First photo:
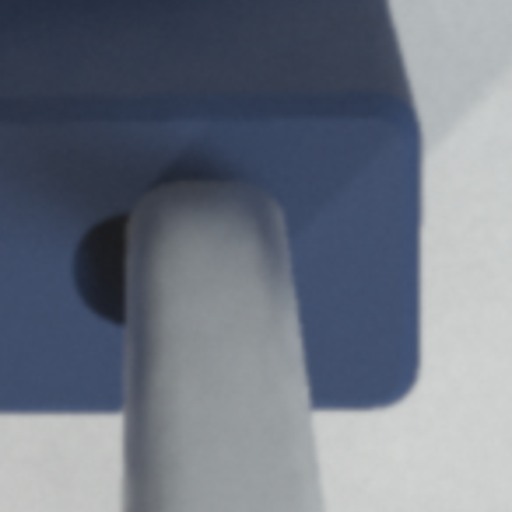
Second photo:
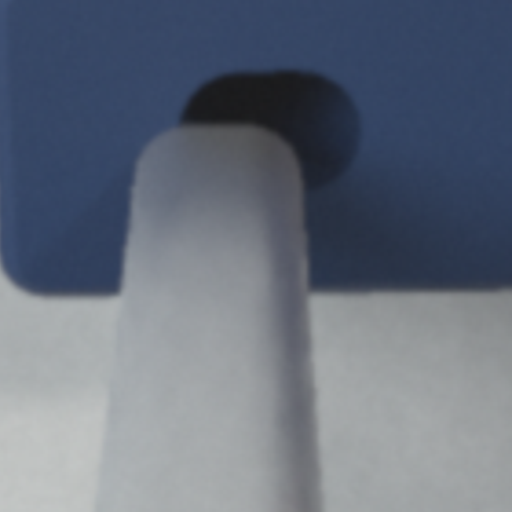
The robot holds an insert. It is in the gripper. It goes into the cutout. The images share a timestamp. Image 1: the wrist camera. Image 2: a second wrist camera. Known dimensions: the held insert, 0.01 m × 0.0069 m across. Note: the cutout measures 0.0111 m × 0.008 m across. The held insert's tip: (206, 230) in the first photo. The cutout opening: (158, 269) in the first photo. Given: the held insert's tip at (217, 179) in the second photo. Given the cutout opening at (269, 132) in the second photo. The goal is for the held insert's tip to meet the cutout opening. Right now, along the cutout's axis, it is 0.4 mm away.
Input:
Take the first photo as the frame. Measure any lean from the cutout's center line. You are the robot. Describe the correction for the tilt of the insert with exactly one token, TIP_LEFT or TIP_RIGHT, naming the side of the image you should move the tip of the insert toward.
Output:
TIP_RIGHT

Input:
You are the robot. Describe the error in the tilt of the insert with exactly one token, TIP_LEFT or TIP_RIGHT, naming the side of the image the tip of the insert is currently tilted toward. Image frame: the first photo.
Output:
TIP_LEFT

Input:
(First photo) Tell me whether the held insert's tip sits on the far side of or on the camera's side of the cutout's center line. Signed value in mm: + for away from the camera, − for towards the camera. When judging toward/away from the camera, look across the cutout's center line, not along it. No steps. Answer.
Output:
-3.0

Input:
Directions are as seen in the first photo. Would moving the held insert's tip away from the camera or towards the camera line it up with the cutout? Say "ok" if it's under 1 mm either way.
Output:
Away

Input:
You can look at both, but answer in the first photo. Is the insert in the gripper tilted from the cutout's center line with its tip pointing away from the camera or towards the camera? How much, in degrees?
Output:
2 degrees towards

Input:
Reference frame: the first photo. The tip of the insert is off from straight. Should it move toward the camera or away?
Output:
away

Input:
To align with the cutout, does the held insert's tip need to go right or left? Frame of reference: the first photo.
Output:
Left

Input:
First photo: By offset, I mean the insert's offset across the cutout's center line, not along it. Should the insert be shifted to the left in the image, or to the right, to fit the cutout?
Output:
It should be shifted to the left.
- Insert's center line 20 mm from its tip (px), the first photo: (215, 388)
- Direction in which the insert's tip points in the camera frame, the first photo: [-0.01, -0.33, 0.94]
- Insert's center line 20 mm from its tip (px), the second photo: (213, 322)
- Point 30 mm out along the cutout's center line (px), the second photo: (297, 378)
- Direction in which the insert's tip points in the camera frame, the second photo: [0.05, -0.28, 0.96]
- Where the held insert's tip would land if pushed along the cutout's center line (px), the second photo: (217, 176)
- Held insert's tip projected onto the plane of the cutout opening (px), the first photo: (206, 228)
